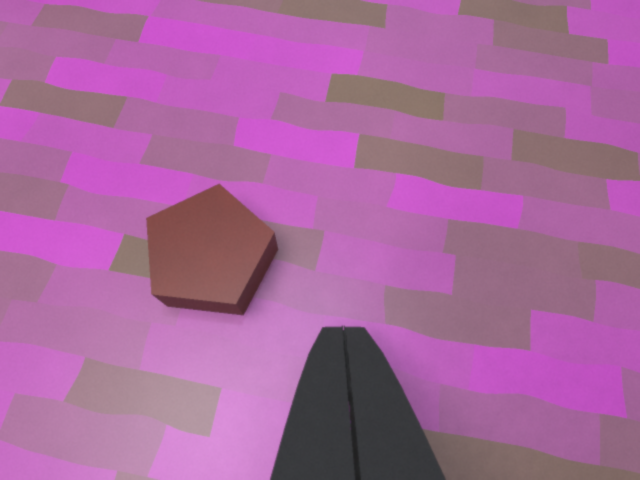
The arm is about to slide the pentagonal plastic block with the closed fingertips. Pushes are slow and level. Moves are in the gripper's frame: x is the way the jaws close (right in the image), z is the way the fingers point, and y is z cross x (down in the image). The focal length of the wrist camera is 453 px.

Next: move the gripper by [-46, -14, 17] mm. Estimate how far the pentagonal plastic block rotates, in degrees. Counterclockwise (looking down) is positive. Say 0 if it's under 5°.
-19

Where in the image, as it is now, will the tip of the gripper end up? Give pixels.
[223, 274]
